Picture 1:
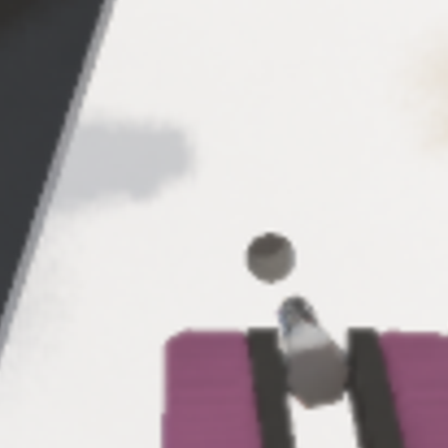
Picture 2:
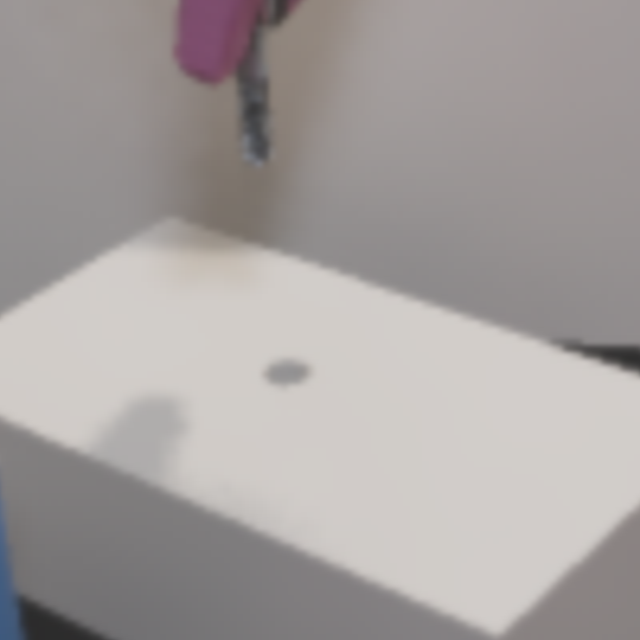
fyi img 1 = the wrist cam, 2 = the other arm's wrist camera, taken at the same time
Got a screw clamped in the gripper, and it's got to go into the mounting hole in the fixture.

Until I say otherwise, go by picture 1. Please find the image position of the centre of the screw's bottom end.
(295,313)
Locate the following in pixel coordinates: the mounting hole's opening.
(270,258)
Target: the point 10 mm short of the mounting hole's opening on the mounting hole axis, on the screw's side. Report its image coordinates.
(280,287)
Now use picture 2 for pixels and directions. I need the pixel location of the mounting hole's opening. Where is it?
(286,372)
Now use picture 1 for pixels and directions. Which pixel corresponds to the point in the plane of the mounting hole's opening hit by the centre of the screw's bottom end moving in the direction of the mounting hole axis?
(271,244)
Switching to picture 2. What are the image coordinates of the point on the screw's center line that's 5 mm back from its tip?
(253,105)
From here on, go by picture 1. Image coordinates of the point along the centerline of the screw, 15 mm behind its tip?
(315,370)
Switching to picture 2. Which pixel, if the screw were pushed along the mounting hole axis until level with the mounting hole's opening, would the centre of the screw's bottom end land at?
(275,370)
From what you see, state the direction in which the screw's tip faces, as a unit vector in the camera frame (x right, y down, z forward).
[0.06, 0.90, 0.43]
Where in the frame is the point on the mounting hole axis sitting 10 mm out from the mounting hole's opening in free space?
(279,279)
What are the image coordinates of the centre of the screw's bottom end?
(257,156)
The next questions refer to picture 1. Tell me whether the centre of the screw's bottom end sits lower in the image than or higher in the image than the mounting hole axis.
Higher
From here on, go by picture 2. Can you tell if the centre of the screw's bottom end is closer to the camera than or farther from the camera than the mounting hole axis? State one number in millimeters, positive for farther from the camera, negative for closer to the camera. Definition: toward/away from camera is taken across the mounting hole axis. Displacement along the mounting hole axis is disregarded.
1
